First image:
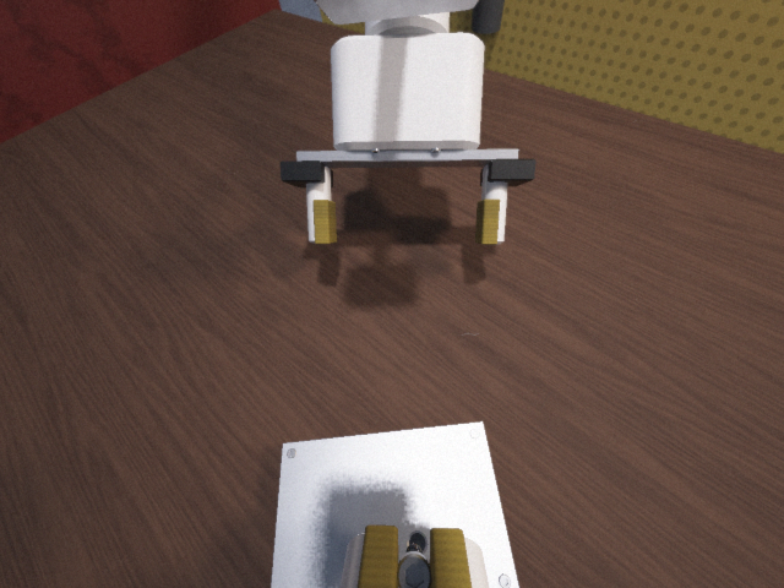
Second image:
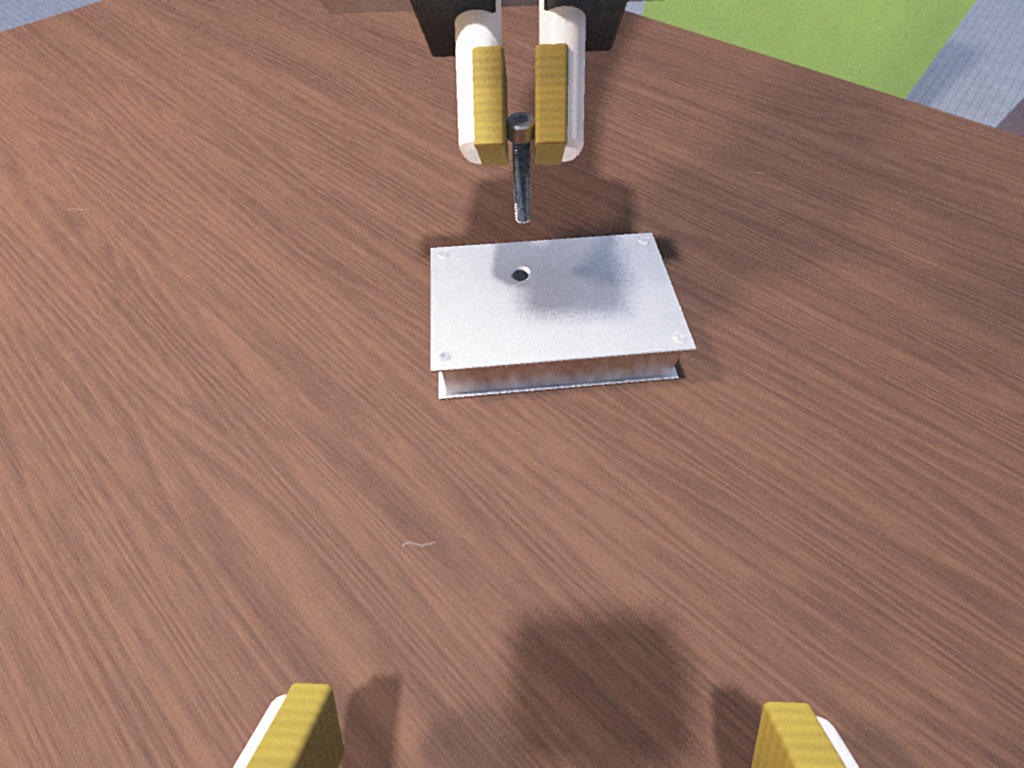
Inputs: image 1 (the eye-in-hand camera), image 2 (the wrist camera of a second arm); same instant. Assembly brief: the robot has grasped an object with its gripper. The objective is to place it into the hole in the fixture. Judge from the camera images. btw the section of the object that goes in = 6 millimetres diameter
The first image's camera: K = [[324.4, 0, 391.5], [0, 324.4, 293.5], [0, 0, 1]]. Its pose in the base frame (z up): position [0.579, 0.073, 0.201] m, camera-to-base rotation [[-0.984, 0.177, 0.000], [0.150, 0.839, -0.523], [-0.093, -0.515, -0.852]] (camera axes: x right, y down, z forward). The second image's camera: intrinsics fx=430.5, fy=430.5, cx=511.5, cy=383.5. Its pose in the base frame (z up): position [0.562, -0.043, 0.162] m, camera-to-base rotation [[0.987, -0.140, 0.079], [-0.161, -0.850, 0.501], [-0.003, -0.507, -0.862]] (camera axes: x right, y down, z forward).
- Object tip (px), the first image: (414, 553)
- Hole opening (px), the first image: (417, 543)
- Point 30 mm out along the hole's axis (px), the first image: (415, 555)
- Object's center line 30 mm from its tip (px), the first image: (414, 571)
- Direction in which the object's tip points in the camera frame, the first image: [0.06, 0.52, 0.85]
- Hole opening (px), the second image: (520, 273)
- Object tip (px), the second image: (522, 218)
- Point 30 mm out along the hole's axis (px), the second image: (521, 215)
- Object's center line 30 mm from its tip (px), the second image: (521, 139)
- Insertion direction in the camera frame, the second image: [0.00, 0.51, 0.86]
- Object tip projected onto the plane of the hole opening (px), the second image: (521, 274)
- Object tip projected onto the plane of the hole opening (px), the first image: (416, 542)
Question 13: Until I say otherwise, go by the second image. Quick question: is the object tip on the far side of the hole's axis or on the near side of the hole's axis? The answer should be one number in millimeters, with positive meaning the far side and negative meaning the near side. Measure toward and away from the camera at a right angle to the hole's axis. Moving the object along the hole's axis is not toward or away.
0
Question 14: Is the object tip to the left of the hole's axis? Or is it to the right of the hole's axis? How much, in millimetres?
0 mm
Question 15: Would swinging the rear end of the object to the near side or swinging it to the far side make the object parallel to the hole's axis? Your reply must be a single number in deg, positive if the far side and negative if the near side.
0.2
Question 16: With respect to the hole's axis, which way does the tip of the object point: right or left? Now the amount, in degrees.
Right, 2.0 deg
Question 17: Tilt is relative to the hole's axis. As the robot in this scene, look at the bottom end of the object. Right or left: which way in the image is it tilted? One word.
right
